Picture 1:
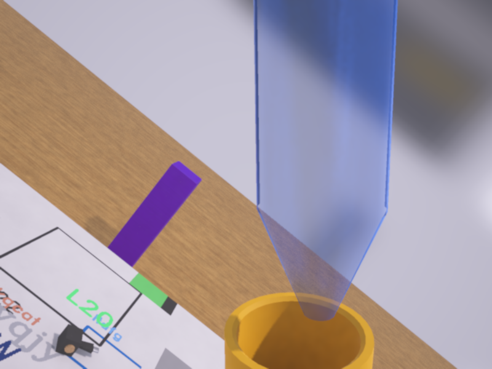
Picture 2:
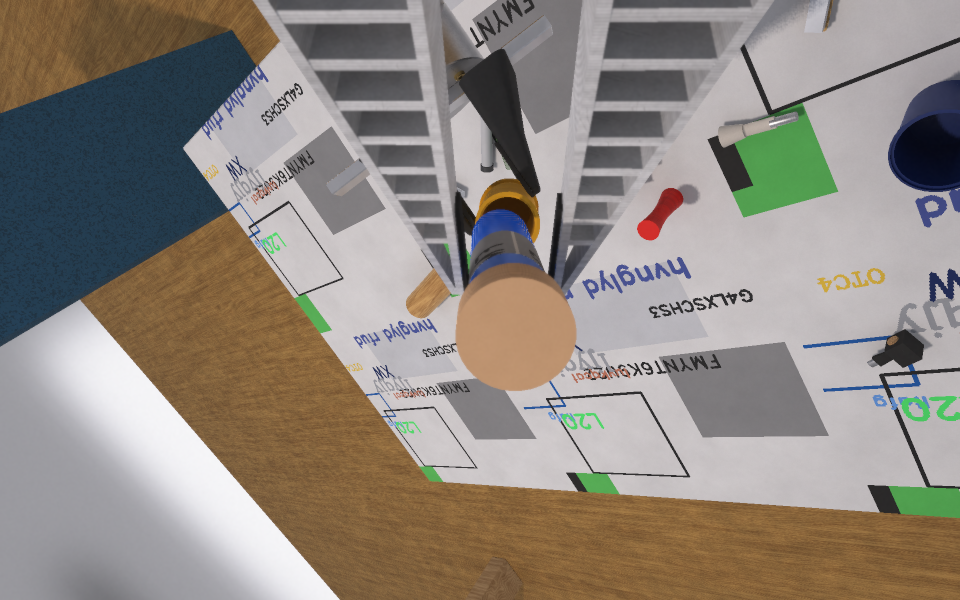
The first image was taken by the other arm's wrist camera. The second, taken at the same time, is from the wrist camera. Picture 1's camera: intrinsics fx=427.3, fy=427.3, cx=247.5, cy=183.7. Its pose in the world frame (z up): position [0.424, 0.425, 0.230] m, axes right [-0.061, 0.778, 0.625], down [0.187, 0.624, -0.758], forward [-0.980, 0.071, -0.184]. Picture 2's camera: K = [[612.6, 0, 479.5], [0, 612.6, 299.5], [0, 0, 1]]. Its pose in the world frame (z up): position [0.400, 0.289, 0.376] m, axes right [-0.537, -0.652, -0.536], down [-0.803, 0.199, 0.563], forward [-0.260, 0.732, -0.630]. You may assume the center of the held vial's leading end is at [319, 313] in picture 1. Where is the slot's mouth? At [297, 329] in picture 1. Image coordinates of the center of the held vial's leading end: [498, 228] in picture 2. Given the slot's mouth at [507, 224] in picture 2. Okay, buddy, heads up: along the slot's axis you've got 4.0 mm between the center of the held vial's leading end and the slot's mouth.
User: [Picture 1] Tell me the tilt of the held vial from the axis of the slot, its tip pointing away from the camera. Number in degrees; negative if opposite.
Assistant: -4
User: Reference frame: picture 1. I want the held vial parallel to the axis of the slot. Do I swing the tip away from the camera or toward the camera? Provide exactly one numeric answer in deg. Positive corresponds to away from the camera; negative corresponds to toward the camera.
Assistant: 4
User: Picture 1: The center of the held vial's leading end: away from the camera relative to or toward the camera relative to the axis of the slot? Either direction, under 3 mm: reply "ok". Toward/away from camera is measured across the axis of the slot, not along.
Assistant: ok
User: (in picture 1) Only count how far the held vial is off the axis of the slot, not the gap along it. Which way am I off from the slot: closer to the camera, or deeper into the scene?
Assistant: Closer to the camera.
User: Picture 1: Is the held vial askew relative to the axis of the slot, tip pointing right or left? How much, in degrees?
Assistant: Right, 2 degrees
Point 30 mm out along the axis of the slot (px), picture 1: [303, 160]
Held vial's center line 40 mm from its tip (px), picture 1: [322, 68]
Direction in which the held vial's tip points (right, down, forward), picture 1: [0.02, 0.98, 0.20]
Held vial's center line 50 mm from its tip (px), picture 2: [503, 258]
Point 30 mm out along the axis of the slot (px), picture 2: [506, 236]
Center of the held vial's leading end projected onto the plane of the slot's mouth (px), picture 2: [498, 226]
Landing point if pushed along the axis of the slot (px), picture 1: [318, 333]
